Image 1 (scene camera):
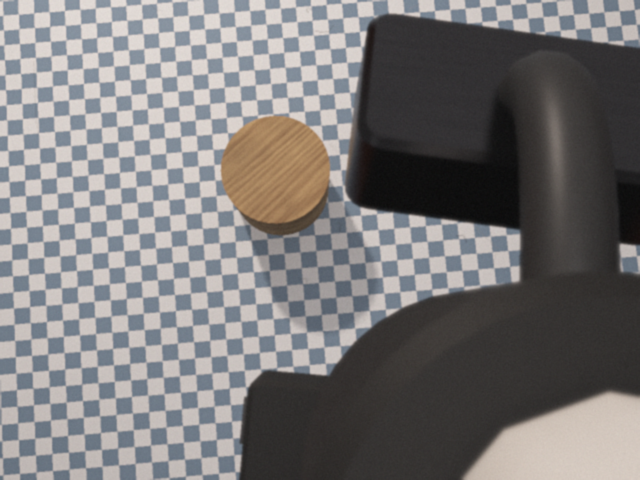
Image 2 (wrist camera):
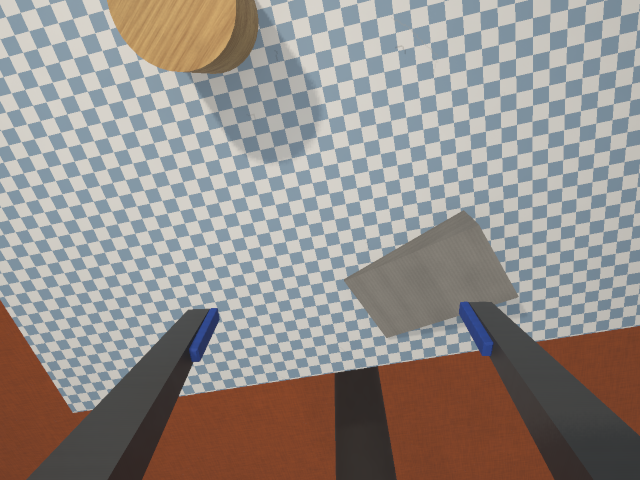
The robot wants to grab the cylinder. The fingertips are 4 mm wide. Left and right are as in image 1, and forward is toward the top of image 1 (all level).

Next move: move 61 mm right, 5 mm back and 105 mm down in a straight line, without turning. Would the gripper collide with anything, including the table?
No.
